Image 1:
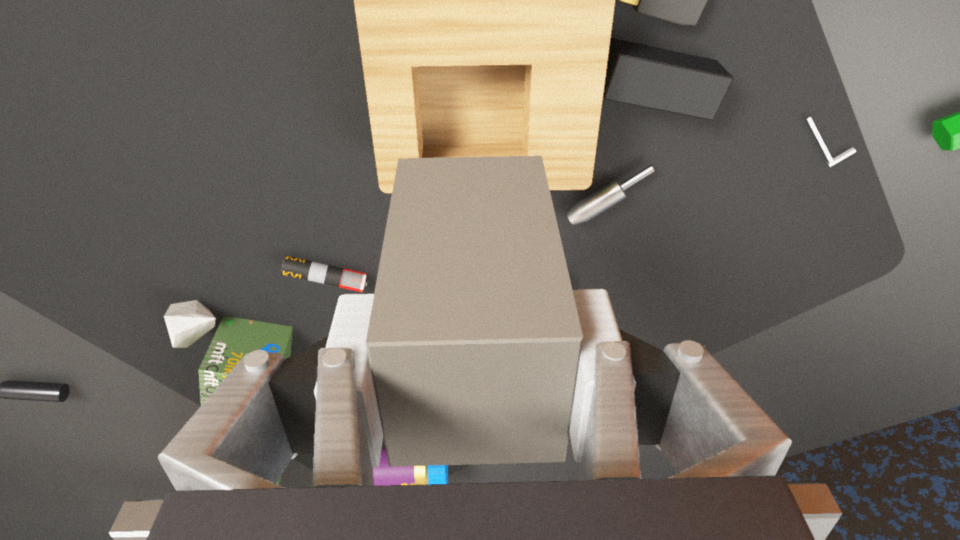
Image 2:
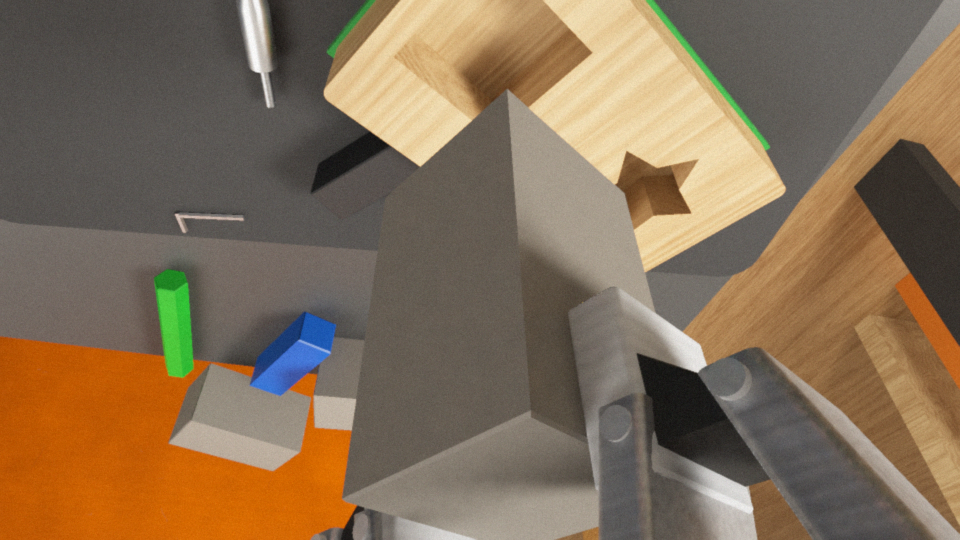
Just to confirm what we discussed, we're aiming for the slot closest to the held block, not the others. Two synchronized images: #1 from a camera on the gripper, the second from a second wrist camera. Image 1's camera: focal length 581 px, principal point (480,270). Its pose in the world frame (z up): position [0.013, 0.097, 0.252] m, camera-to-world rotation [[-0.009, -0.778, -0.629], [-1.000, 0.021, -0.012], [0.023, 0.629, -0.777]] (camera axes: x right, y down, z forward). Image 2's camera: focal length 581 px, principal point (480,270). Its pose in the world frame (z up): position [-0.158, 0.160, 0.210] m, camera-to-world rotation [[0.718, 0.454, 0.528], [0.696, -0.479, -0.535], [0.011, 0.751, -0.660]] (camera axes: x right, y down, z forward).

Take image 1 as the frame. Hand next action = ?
It's lined up and straight, so slide it straight in.
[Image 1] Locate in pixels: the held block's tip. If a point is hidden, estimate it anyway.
(471,216)
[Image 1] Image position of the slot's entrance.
(472,122)
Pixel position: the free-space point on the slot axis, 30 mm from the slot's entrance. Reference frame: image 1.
(473,157)
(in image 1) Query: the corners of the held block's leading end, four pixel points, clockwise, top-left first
(400,159), (539,156), (532,265), (411,267)
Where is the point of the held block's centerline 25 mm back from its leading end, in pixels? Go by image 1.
(472,266)
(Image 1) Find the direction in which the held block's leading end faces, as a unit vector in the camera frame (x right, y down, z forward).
[-0.03, -0.63, 0.78]
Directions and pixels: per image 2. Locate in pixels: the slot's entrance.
(493,54)
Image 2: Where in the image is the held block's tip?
(504,193)
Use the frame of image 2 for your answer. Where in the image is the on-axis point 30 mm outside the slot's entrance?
(495,107)
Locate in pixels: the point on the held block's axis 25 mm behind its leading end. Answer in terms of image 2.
(509,270)
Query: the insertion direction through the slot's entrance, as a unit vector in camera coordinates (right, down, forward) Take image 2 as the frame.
[-0.01, -0.75, 0.66]
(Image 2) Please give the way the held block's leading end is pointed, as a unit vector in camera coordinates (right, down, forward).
[-0.01, -0.75, 0.66]
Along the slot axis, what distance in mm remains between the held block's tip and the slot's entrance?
68 mm
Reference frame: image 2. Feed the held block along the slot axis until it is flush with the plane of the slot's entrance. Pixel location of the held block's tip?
(496,52)
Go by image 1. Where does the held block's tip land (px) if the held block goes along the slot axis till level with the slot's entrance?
(469,121)
